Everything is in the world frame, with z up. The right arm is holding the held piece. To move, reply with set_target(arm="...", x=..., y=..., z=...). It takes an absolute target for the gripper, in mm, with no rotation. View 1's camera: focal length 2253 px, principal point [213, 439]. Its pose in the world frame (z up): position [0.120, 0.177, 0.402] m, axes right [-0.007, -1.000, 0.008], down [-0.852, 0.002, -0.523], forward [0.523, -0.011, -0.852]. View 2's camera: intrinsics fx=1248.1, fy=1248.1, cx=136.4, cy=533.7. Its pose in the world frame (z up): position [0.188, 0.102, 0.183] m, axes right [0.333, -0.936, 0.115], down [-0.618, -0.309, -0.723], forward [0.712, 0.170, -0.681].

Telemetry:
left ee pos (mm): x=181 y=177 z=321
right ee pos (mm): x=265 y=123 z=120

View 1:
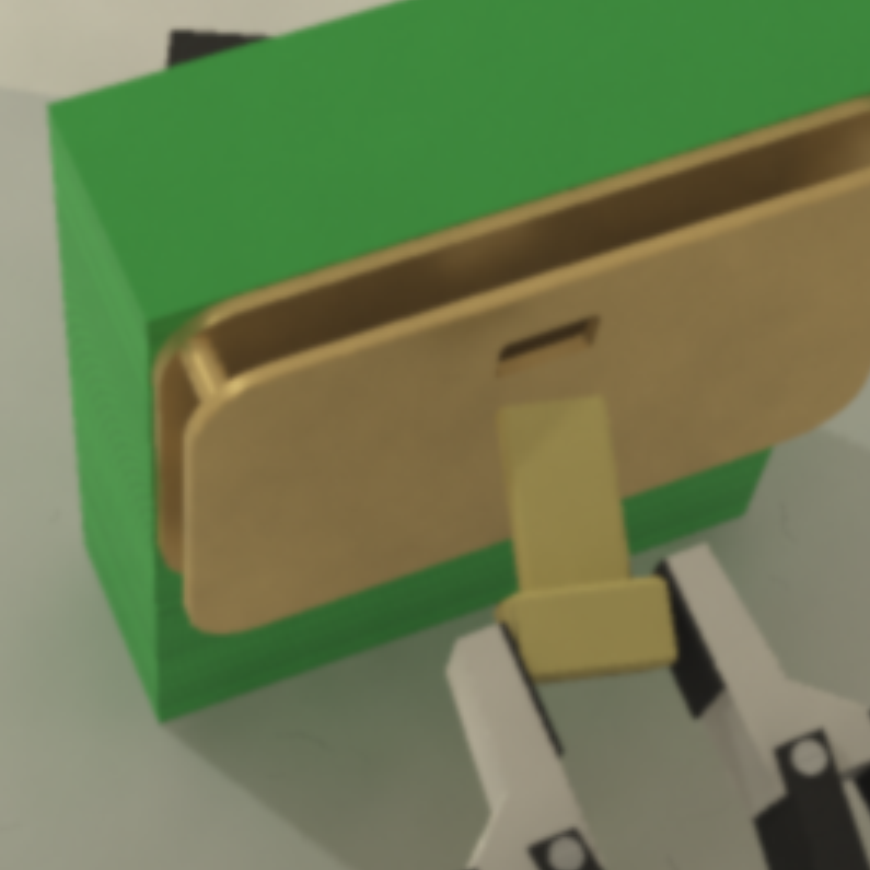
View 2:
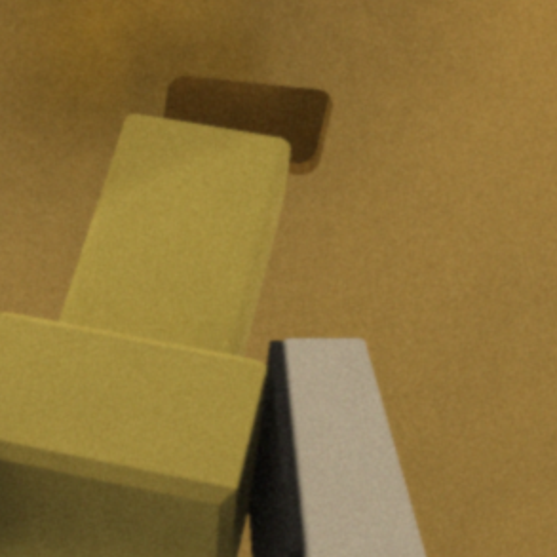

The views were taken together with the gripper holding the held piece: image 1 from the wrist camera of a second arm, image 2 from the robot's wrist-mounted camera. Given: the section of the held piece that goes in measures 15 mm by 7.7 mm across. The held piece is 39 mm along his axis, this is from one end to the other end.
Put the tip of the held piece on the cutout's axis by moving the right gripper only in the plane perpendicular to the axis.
set_target(arm="right", x=267, y=119, z=119)
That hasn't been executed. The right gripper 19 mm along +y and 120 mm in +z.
set_target(arm="right", x=265, y=142, z=240)
